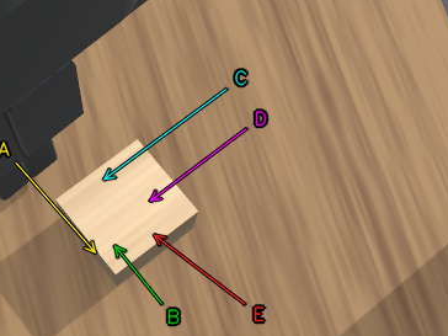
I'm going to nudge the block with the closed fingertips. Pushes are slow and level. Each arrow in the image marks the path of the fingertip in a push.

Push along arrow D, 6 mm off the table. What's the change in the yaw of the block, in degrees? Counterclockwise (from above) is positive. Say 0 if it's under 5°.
0
